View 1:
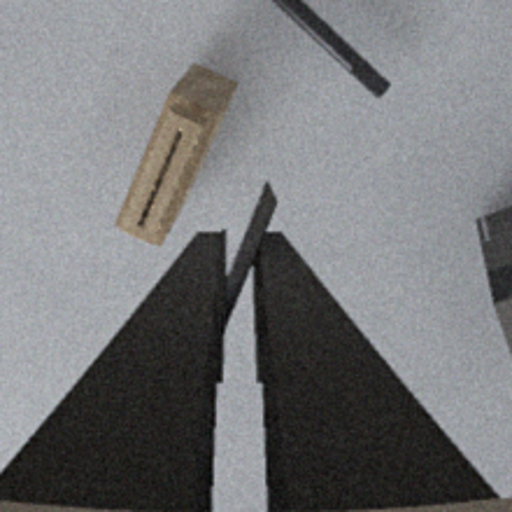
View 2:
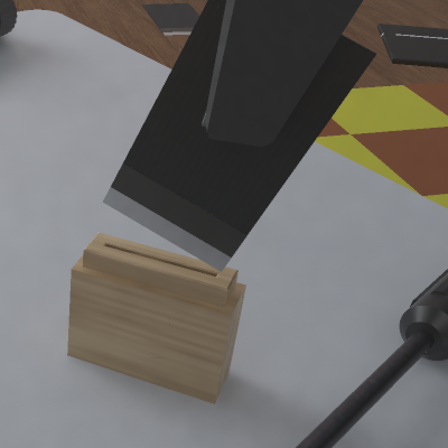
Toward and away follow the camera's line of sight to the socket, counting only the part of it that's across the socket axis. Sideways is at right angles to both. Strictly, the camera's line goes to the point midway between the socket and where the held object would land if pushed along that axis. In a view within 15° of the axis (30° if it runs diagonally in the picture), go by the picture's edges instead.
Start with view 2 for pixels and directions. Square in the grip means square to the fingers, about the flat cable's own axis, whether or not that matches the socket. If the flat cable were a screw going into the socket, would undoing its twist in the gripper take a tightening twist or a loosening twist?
It would take a loosening twist of 22 degrees.

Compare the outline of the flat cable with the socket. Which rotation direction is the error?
Counterclockwise

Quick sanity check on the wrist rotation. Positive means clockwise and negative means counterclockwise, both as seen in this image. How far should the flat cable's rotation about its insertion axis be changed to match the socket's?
3°

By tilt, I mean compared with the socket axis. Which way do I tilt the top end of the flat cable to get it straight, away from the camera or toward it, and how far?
Away from the camera, 7 degrees

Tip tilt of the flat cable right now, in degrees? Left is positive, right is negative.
+20°

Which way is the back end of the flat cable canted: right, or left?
It's canted right.

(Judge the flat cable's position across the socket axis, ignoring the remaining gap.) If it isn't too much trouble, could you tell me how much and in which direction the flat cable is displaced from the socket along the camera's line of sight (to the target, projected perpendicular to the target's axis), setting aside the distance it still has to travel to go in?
23.1 mm toward the camera

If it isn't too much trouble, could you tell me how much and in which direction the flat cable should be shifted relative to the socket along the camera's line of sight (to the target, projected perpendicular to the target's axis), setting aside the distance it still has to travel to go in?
23.1 mm away from the camera

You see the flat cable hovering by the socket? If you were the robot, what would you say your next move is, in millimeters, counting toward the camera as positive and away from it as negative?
-23.1 mm
